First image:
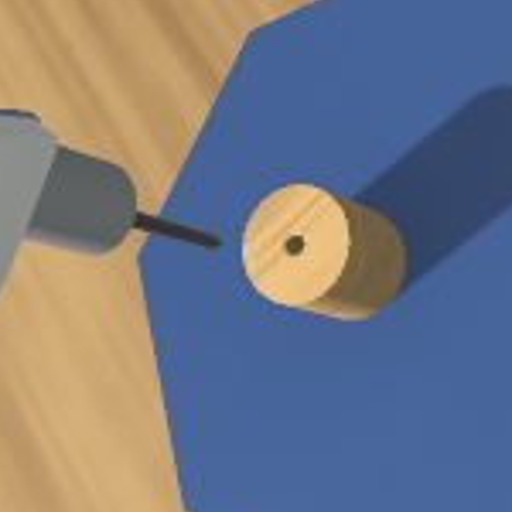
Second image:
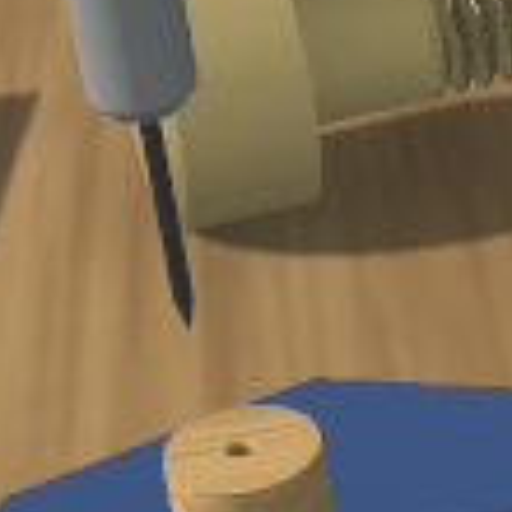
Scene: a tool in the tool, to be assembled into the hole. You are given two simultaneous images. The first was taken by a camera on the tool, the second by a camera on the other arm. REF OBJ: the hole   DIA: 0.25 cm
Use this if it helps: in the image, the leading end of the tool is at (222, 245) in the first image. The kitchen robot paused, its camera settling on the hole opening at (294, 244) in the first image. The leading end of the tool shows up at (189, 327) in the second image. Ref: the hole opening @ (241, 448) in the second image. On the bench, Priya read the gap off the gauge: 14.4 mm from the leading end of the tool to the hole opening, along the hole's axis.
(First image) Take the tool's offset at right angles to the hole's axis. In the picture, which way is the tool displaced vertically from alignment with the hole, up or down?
Down
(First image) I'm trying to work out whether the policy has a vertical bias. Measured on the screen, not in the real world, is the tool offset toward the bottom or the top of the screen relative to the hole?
Bottom
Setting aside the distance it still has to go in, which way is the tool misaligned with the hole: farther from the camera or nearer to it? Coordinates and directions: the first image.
Farther
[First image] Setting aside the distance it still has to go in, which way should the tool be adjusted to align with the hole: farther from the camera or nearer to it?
Nearer
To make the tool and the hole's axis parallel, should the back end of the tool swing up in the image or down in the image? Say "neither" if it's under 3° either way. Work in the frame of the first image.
neither
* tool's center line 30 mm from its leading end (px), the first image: (64, 198)
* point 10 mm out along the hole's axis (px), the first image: (254, 231)
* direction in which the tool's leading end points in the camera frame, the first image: [0.51, 0.21, 0.84]
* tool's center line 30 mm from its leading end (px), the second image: (131, 30)
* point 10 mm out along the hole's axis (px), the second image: (225, 359)
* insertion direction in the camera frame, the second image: [0.11, 0.85, 0.52]
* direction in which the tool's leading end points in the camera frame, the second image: [0.12, 0.85, 0.52]
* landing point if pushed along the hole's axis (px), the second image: (213, 457)
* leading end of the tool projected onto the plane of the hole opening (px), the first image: (282, 263)
